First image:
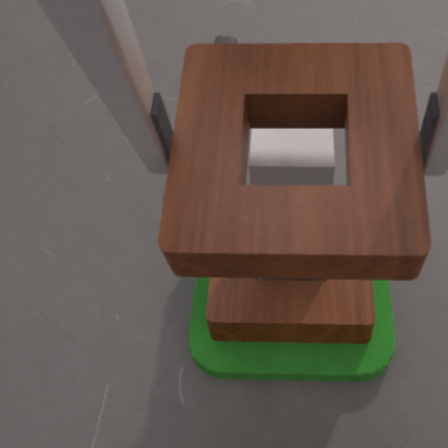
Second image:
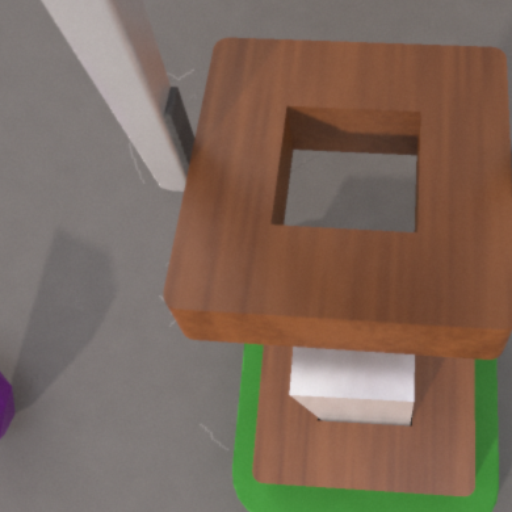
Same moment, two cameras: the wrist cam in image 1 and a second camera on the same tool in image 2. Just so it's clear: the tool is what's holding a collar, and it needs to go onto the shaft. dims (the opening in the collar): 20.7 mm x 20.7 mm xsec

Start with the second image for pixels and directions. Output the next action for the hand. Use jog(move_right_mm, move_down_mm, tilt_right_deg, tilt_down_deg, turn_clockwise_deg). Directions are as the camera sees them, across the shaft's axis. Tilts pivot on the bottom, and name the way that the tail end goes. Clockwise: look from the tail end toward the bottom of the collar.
jog(-0.1, 18.8, -2, 10, -1)

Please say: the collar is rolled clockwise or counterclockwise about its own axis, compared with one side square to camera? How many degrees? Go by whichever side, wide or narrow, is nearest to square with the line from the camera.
Clockwise, 6°

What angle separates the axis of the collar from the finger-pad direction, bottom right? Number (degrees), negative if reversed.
0

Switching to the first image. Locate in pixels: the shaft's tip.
(292, 135)

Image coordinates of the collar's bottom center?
(296, 169)

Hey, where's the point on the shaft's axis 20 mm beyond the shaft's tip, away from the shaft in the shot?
(292, 72)

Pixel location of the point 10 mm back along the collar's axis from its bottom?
(295, 144)

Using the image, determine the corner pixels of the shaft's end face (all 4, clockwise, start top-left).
(253, 105), (331, 106), (334, 167), (248, 166)

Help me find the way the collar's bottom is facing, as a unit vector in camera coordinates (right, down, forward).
[0.04, 0.53, 0.85]

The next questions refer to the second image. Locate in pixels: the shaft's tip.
(354, 335)

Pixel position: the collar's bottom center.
(350, 206)

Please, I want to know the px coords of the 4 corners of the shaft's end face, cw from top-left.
(298, 273), (416, 278), (413, 401), (289, 394)

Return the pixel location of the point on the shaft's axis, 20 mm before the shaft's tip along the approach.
(346, 311)

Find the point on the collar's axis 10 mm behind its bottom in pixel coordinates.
(349, 174)

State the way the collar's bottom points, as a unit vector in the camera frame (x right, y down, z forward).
[0.04, 0.53, 0.85]

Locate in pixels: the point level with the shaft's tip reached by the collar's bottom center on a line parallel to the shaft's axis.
(353, 224)

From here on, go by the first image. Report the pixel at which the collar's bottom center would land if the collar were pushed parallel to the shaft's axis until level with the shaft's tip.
(295, 197)

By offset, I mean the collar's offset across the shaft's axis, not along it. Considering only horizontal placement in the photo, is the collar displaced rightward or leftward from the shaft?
It's displaced rightward.

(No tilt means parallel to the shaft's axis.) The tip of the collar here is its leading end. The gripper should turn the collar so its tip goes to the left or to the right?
So the tip goes to the left.

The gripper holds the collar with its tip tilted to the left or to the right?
The tip is tilted to the right.
